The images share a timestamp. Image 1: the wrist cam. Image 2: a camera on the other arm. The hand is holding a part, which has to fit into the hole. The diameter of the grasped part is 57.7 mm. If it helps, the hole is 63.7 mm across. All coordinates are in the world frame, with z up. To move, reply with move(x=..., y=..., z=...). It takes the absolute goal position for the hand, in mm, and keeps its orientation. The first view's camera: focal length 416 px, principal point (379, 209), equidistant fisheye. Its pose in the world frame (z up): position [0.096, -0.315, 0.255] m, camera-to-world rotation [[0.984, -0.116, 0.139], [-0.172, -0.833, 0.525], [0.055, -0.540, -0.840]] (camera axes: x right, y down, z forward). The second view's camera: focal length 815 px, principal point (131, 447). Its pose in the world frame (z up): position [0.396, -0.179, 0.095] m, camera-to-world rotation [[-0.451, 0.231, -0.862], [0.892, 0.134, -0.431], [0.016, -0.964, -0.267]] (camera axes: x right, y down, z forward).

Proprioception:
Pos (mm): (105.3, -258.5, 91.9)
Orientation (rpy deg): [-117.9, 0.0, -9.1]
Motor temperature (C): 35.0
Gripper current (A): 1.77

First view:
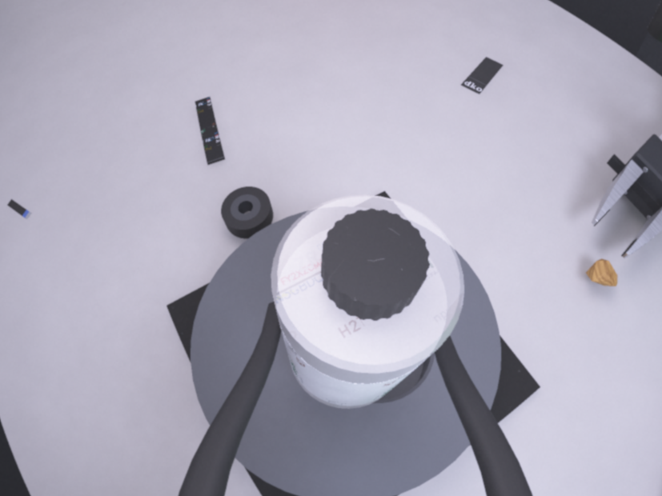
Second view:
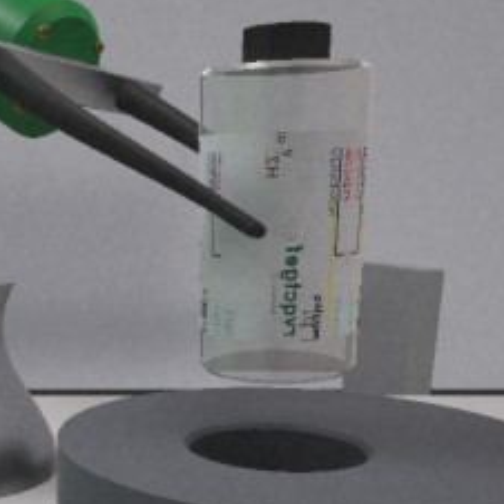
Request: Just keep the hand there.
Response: move(x=105.3, y=-258.5, z=91.9)
